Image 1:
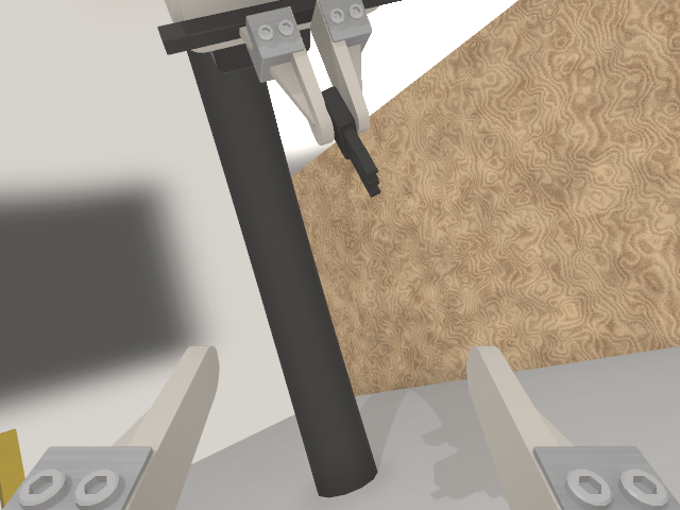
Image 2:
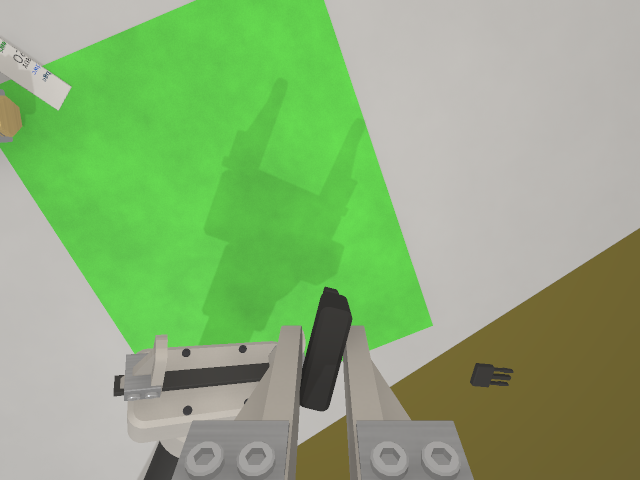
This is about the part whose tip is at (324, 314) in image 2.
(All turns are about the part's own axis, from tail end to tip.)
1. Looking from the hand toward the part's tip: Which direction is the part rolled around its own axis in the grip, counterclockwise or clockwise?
Clockwise
